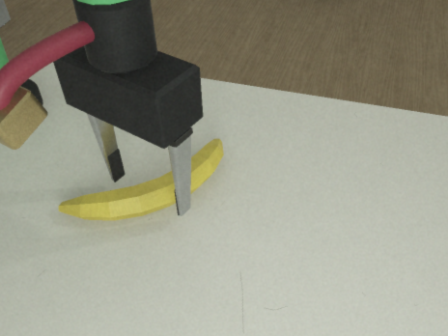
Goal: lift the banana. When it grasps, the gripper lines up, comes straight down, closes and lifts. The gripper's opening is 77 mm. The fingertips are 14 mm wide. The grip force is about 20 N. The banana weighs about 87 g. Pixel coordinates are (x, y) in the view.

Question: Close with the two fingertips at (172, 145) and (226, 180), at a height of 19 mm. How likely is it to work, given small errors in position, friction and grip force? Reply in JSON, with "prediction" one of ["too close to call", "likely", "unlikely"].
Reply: {"prediction": "too close to call"}
